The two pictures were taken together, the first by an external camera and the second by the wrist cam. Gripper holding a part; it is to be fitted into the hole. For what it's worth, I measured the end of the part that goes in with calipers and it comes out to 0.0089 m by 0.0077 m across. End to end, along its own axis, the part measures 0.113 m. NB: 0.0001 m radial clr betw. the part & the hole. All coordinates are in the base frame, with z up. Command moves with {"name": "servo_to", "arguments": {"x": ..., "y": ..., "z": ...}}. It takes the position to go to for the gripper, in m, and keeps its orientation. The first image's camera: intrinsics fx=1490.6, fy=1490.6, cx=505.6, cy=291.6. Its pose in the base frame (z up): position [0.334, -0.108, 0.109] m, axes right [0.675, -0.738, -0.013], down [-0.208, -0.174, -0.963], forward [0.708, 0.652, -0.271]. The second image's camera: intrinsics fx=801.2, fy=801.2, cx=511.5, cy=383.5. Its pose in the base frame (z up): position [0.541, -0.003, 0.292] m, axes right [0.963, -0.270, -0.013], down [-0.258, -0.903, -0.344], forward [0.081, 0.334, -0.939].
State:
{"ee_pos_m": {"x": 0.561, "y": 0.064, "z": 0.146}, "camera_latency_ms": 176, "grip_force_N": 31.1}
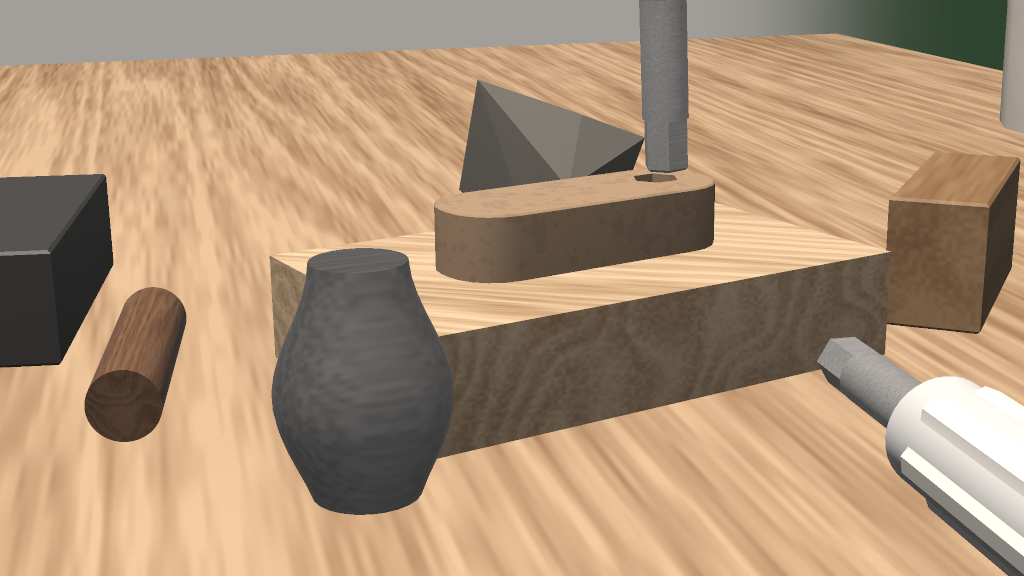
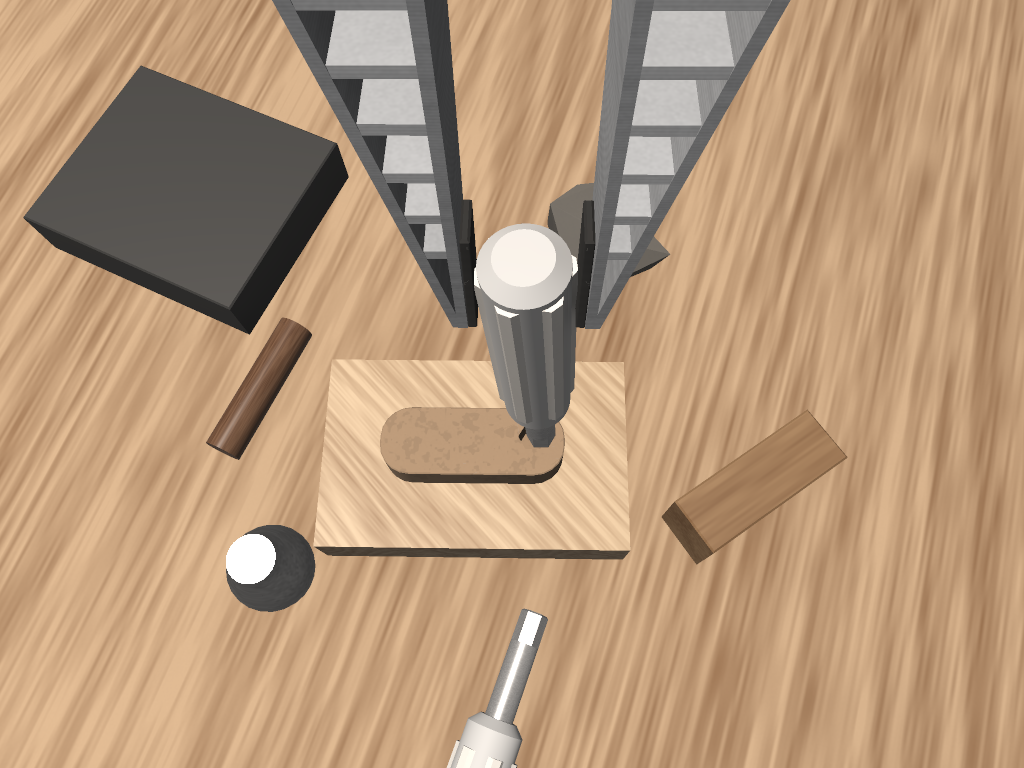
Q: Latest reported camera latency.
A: 176 ms

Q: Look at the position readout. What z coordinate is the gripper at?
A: 0.146 m

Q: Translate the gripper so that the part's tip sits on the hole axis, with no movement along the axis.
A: {"name": "servo_to", "arguments": {"x": 0.559, "y": 0.065, "z": 0.146}}
